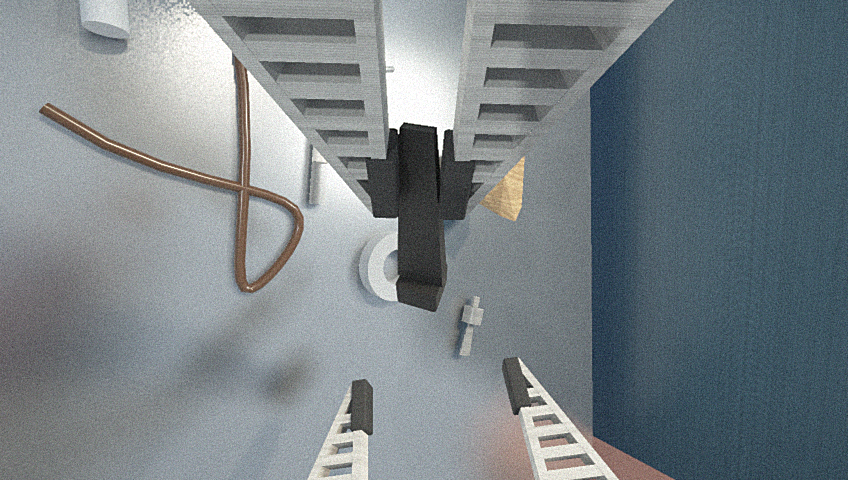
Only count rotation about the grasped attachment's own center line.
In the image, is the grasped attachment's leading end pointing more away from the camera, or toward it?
away
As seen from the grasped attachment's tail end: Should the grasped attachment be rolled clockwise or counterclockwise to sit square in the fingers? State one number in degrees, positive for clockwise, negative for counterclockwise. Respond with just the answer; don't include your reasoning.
-18
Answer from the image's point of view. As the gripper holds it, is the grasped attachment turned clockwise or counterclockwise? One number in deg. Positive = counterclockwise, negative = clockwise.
-18
